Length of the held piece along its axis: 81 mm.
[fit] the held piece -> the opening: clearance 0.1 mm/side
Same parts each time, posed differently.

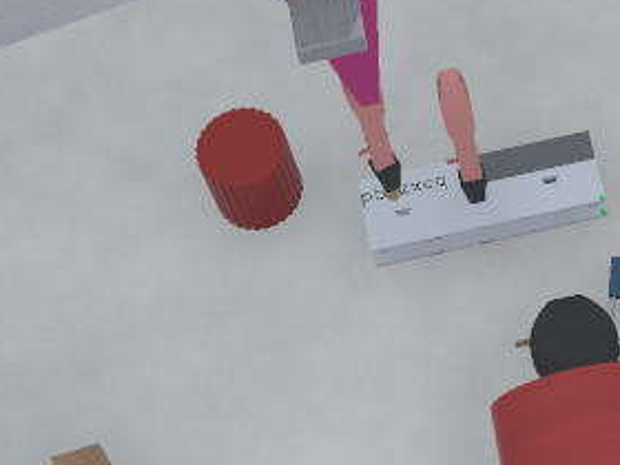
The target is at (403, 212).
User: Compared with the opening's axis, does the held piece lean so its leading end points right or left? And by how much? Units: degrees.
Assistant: 0 degrees

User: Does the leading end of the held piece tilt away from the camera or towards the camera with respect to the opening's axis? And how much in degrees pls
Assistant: 0 degrees

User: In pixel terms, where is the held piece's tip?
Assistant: (395, 199)

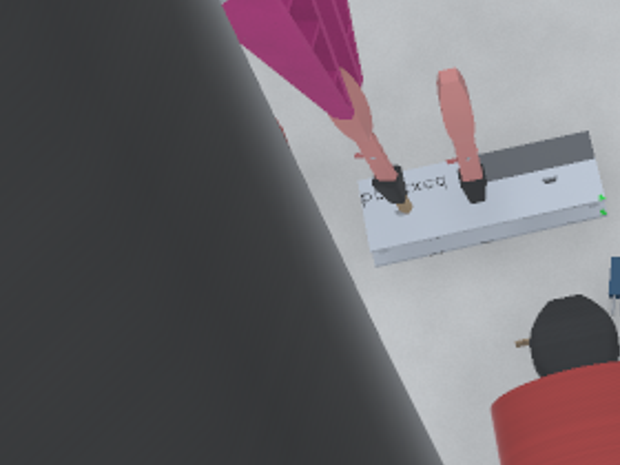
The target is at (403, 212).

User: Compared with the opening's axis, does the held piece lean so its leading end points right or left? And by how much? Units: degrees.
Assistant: Right, 7 degrees

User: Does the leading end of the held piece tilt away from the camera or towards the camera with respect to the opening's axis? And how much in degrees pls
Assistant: Towards, 4 degrees

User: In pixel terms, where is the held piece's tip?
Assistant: (407, 212)

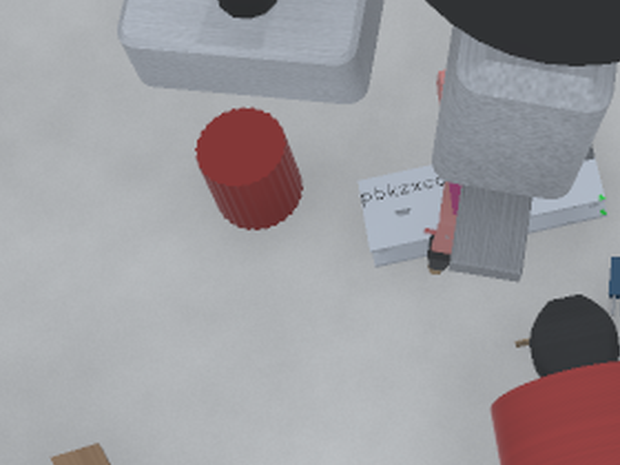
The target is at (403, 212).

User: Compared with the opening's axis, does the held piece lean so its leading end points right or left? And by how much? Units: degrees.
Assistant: Left, 11 degrees

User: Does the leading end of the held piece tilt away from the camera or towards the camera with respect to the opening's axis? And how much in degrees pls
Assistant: Away, 11 degrees

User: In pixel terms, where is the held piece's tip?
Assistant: (434, 273)

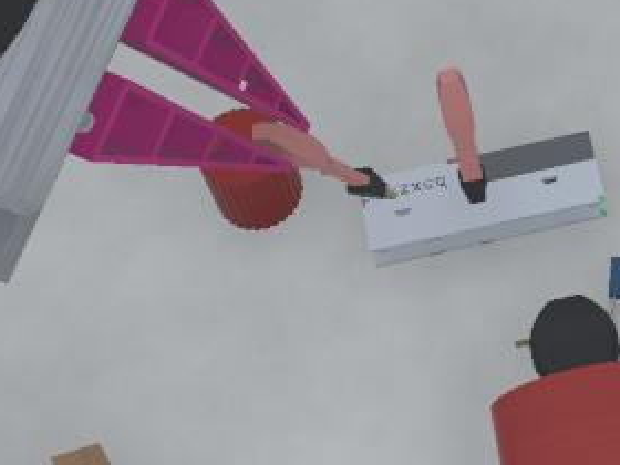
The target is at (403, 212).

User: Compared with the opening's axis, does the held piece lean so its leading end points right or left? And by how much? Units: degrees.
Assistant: Right, 20 degrees

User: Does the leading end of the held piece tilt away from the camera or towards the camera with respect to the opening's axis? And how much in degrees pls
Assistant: Away, 8 degrees

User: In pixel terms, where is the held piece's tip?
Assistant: (393, 197)

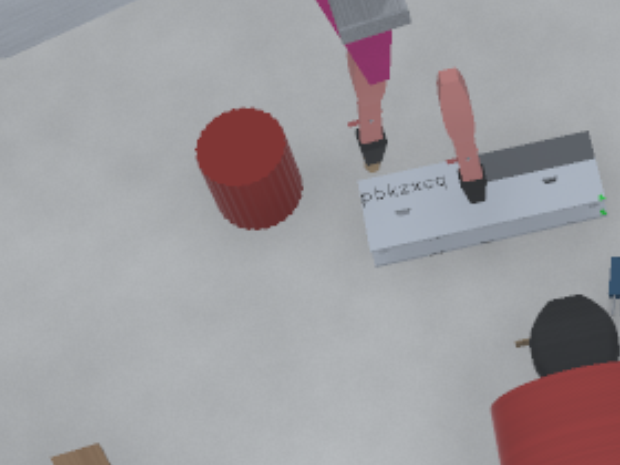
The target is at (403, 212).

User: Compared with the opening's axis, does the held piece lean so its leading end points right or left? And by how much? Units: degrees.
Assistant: Left, 6 degrees

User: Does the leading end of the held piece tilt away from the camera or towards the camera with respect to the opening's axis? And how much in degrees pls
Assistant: Away, 5 degrees

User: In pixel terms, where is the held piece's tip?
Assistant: (373, 171)

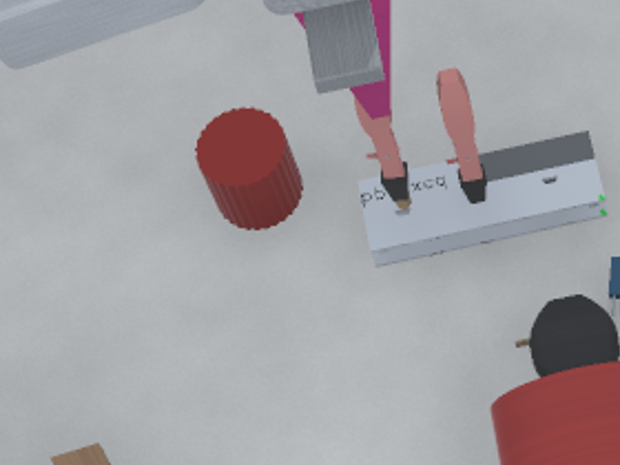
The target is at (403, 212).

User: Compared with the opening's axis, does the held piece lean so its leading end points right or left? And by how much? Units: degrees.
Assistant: 0 degrees

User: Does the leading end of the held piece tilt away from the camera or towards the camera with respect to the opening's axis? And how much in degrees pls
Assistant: 0 degrees

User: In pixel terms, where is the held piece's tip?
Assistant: (404, 208)

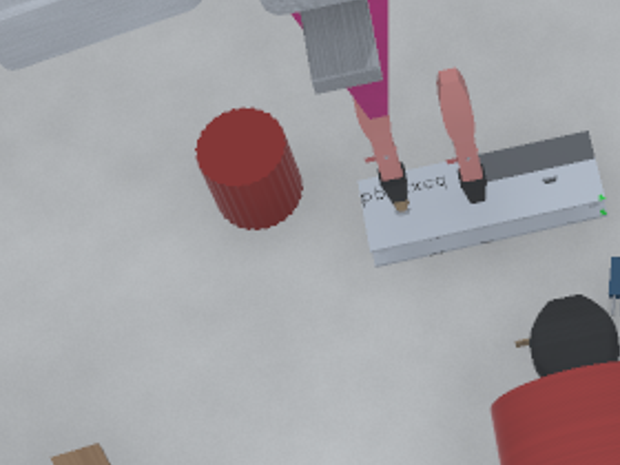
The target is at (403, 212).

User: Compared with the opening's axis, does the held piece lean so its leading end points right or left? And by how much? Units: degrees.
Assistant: 0 degrees

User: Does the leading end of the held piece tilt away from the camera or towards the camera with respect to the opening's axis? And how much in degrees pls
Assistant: 0 degrees

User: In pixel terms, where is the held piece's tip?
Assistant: (402, 210)

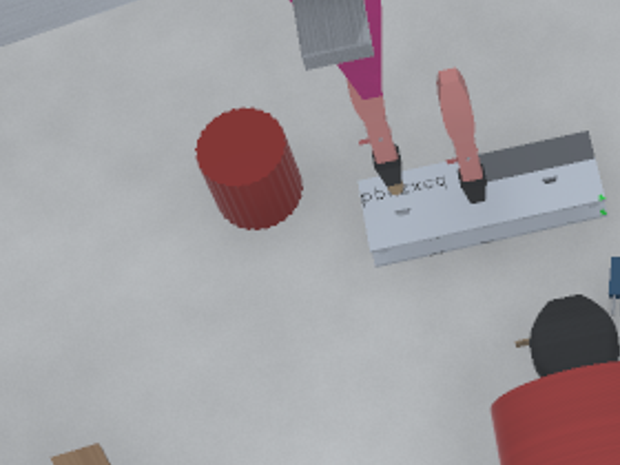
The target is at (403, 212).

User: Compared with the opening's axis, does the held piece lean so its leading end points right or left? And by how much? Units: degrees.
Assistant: 0 degrees

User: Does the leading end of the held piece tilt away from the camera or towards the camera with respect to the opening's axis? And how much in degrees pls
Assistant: 0 degrees

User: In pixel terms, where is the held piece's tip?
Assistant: (397, 194)
